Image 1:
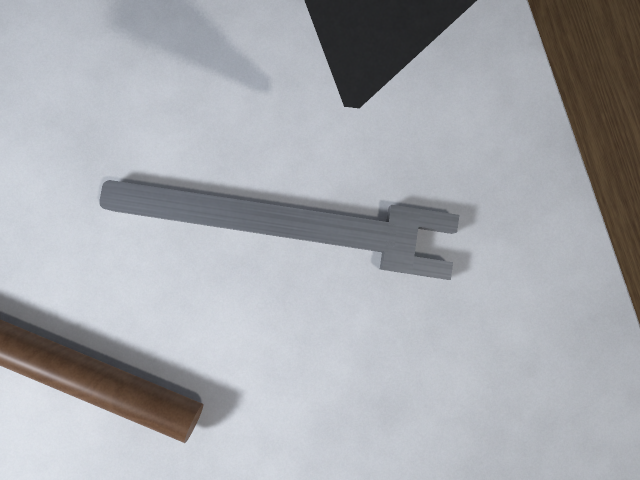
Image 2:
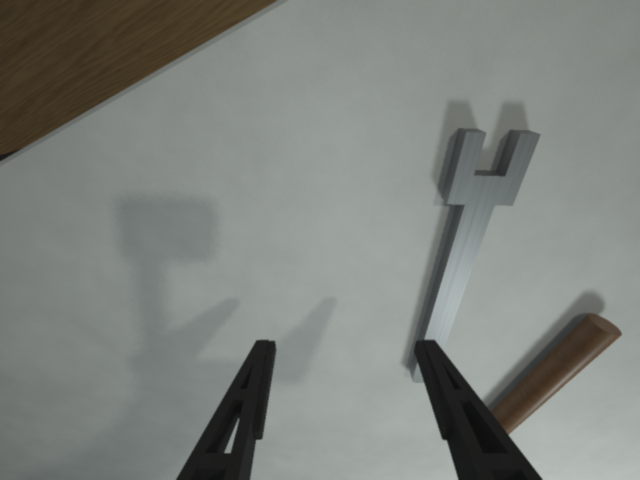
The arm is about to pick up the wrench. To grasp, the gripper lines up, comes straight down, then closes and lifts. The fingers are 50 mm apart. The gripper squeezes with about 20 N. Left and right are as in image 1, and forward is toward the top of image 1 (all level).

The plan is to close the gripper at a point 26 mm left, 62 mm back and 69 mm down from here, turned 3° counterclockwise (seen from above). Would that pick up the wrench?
Yes
